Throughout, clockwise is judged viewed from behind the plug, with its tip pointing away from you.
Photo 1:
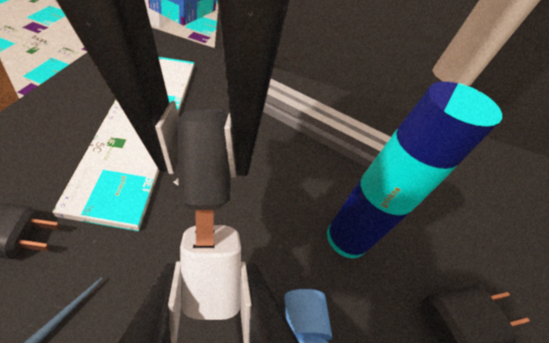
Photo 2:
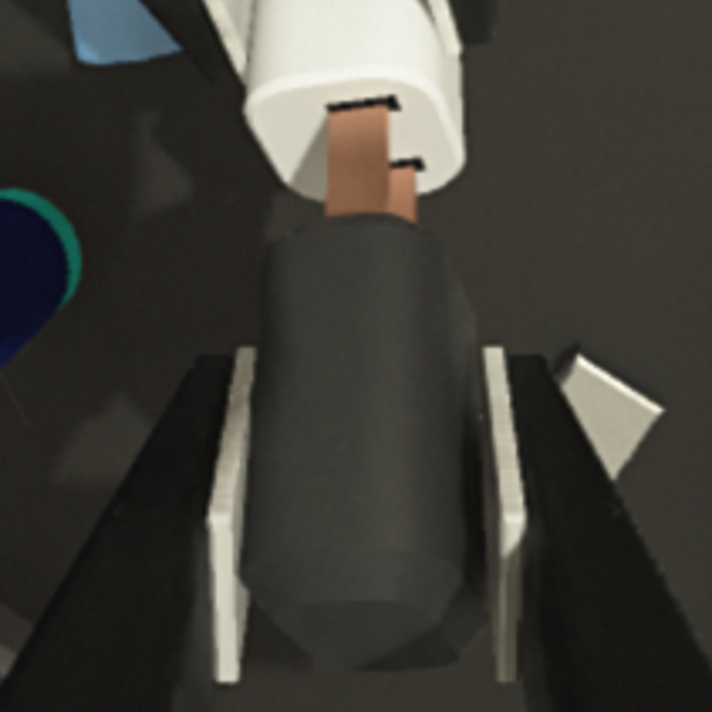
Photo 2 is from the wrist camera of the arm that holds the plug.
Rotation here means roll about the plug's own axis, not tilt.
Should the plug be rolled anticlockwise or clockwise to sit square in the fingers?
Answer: Clockwise

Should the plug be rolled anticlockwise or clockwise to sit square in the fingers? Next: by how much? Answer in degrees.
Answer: 13.7° clockwise
